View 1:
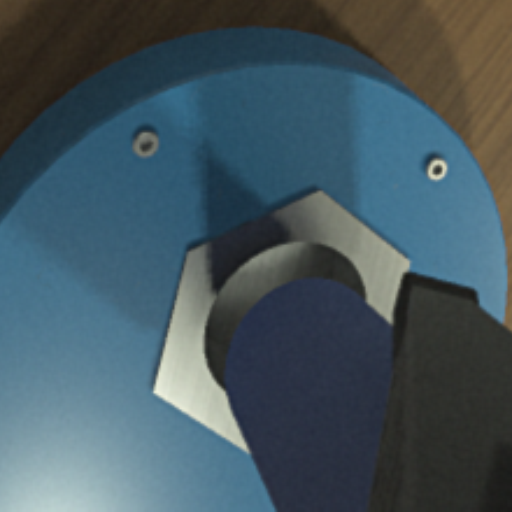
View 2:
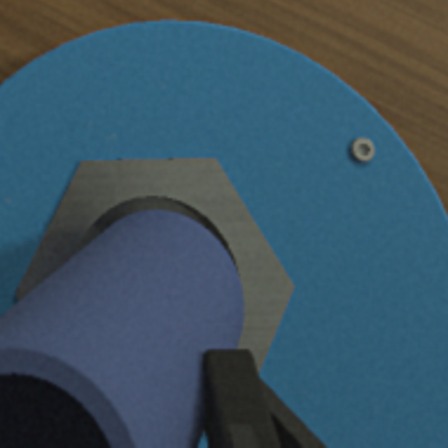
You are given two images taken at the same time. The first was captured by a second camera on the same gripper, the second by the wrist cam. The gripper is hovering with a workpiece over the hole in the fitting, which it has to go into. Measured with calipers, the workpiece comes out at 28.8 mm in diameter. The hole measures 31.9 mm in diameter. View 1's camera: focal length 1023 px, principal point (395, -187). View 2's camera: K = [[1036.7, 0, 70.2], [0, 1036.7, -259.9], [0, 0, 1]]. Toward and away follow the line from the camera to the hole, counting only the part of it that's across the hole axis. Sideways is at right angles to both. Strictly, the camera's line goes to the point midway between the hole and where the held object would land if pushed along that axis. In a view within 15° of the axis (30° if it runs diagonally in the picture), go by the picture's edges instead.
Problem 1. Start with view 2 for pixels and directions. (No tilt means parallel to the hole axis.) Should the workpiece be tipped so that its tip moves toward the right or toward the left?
Its tip should move toward the left.
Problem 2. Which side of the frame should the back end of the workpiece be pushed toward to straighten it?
Right
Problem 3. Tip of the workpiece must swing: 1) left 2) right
1
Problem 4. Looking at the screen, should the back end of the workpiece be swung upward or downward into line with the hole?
upward
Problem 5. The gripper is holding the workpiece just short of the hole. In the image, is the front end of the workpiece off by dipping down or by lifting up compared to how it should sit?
up
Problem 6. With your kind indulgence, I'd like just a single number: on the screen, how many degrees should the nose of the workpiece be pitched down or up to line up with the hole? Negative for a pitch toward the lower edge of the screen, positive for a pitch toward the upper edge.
-9°
